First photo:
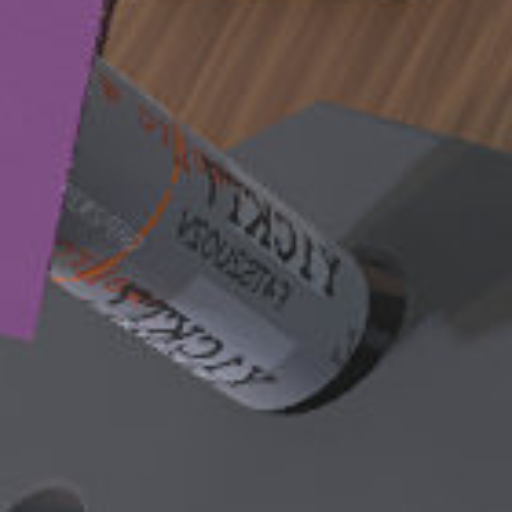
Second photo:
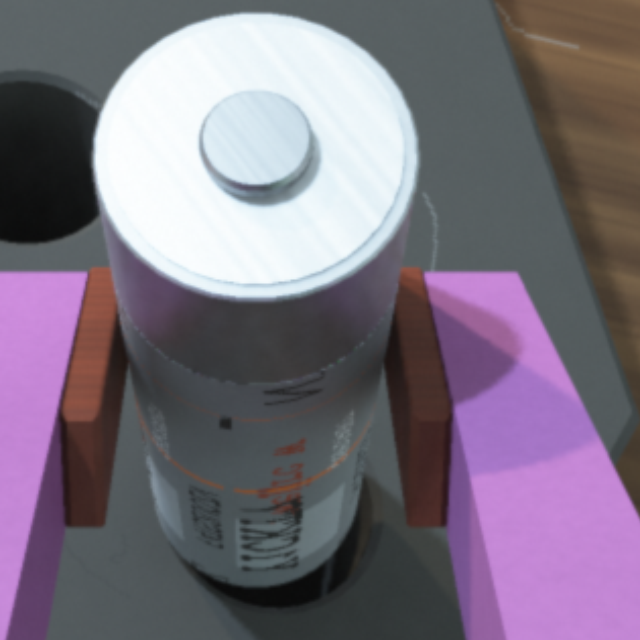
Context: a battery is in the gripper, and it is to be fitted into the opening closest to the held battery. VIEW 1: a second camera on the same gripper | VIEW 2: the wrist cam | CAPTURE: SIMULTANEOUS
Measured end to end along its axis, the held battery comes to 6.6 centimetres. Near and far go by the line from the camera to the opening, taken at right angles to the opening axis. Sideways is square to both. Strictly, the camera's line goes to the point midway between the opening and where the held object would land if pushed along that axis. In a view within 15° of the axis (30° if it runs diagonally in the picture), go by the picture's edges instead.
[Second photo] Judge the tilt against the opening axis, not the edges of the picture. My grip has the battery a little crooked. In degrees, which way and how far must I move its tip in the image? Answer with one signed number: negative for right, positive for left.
7°
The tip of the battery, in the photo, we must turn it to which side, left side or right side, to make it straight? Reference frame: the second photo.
left
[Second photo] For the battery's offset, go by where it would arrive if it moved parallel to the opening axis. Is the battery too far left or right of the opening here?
left
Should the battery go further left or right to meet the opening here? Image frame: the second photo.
right
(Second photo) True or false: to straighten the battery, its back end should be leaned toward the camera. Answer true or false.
false
